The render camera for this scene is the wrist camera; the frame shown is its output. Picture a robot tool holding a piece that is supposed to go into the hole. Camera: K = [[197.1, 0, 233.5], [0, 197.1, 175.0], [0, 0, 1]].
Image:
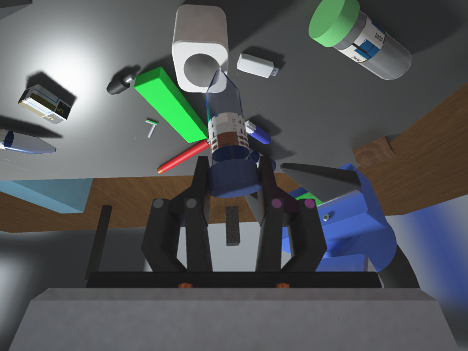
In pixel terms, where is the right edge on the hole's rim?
[221, 72]
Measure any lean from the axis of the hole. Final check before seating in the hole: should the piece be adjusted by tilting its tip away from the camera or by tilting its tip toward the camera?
It should be adjusted by tilting its tip 5.5° away from the camera.
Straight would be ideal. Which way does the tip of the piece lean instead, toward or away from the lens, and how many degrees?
Toward the lens, 5.5°
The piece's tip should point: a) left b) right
b
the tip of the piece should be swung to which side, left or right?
right
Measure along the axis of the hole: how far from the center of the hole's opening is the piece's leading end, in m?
0.0021 m
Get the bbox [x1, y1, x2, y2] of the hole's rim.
[183, 53, 220, 87]
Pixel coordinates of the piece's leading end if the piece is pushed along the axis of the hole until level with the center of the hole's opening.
[219, 70]
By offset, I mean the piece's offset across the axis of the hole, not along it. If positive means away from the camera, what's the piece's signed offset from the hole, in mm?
-1.5 mm
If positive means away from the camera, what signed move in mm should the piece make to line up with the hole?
+1.5 mm
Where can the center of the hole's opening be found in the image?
[202, 71]
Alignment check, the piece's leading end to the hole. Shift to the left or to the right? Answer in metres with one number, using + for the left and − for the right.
0.0121
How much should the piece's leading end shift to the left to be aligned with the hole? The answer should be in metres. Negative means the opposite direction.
0.0121
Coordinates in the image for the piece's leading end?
[219, 72]
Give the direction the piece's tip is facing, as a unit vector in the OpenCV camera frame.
[-0.13, -0.93, 0.34]
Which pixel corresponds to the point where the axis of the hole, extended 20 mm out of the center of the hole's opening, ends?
[202, 91]
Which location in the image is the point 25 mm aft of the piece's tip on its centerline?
[223, 100]
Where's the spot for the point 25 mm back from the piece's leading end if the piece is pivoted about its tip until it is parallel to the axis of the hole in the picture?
[220, 98]
